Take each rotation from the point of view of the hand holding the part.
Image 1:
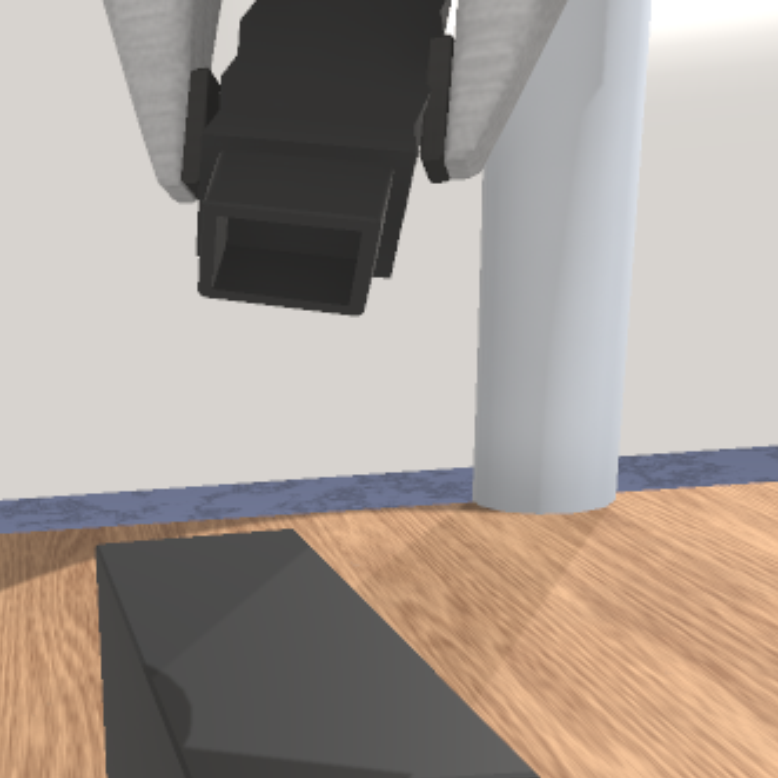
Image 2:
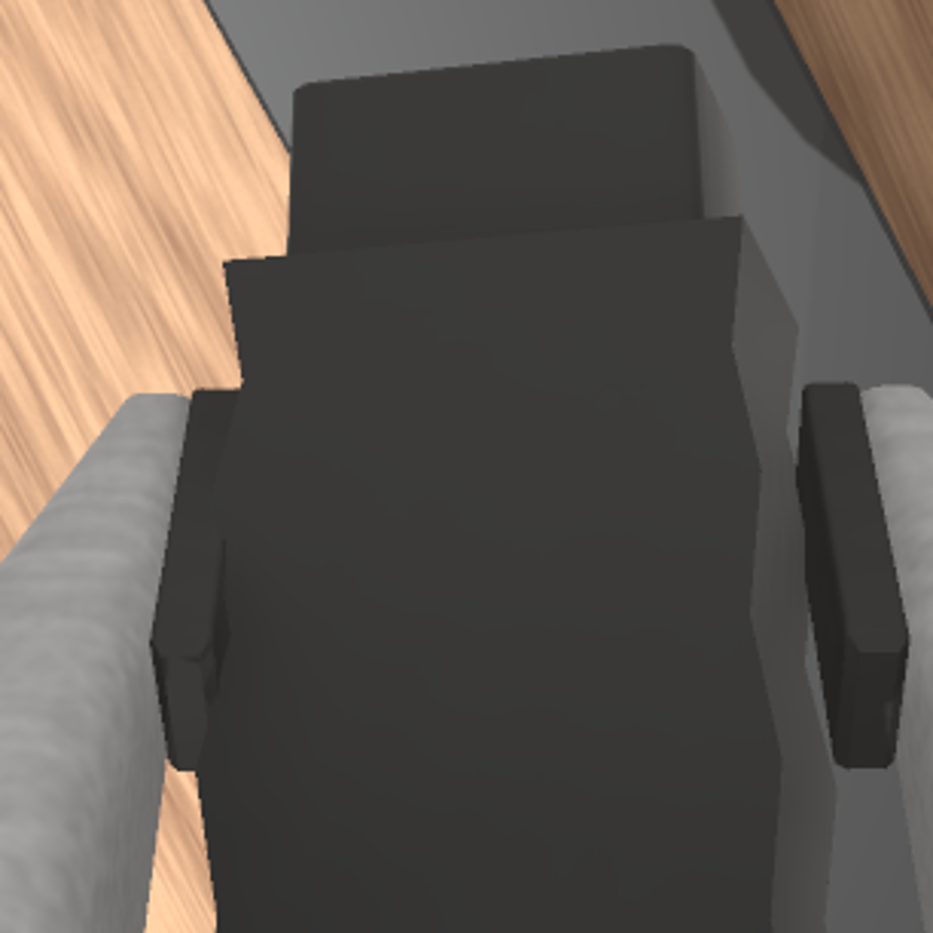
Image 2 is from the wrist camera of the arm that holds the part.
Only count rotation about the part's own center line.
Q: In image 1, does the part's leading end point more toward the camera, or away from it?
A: toward

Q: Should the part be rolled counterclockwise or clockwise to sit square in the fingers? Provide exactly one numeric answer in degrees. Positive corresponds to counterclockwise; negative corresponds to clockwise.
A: -13.7

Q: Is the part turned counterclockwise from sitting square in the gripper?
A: yes
